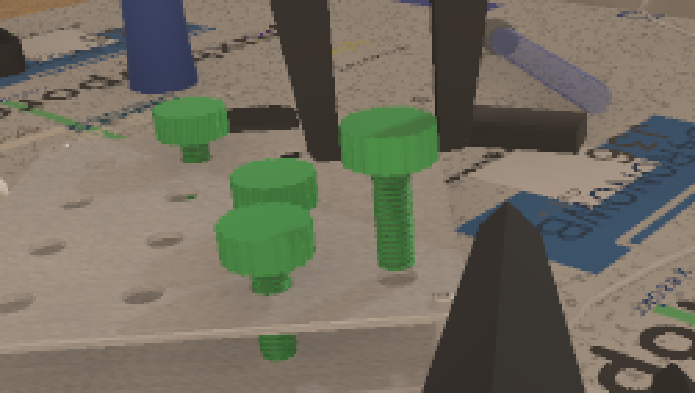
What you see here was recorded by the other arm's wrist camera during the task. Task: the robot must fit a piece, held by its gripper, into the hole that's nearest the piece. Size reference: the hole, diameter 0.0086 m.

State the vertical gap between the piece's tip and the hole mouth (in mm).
3.2 mm

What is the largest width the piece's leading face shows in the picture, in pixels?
37 px

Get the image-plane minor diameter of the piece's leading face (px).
17 px

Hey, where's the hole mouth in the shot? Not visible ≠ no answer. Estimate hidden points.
(397, 276)

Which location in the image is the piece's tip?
(396, 263)

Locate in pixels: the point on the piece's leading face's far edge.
(395, 254)

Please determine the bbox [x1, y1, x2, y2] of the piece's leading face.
[377, 254, 415, 271]

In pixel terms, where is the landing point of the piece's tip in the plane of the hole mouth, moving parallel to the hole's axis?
(397, 276)

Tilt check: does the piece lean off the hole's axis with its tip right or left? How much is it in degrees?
0 deg

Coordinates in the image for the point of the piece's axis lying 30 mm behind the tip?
(388, 124)

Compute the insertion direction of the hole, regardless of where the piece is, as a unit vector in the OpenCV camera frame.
[0.03, 0.90, 0.43]

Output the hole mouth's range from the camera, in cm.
20.8 cm
